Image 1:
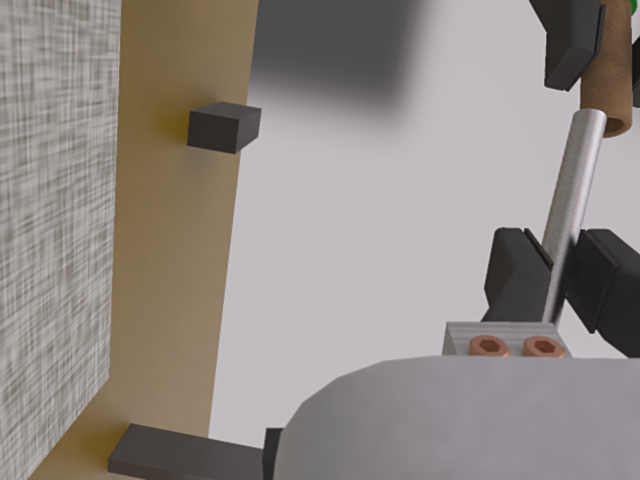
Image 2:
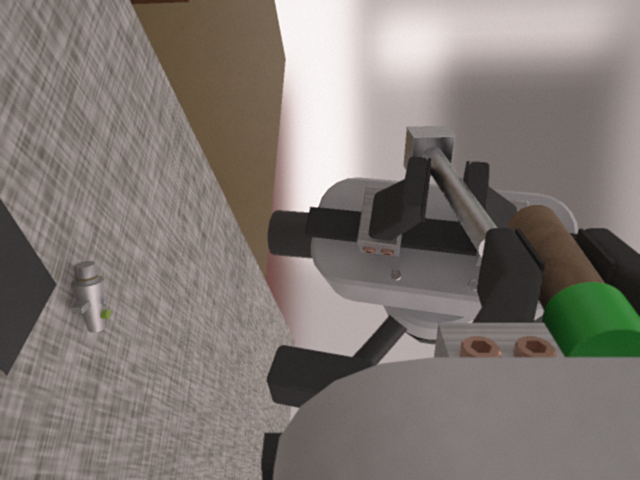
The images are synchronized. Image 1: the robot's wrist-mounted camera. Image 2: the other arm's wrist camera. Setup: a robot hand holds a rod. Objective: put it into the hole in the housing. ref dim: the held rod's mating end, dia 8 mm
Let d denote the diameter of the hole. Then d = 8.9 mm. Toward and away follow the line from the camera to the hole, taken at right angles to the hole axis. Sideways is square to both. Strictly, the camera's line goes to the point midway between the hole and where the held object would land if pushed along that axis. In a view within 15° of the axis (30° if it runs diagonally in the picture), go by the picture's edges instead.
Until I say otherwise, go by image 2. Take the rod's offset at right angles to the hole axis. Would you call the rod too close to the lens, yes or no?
No
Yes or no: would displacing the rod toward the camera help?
Yes
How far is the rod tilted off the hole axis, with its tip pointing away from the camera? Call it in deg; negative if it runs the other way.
+7.2
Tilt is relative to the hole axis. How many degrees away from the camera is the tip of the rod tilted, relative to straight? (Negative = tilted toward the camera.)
7.2°
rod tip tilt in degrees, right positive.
6.7
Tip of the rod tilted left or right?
Right
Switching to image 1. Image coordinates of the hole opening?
(605, 127)
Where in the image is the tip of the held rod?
(589, 117)
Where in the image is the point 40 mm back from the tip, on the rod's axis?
(555, 261)
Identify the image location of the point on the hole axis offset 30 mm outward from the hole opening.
(604, 230)
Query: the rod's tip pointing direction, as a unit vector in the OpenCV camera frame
[0.33, -0.92, 0.23]
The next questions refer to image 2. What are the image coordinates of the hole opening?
(532, 226)
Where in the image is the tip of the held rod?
(493, 247)
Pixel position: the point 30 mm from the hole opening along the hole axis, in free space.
(507, 183)
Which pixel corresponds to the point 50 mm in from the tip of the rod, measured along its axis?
(443, 173)
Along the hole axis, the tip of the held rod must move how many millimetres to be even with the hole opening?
3 mm
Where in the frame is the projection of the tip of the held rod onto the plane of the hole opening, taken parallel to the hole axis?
(495, 253)
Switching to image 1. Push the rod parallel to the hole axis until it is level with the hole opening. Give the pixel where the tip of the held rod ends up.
(589, 106)
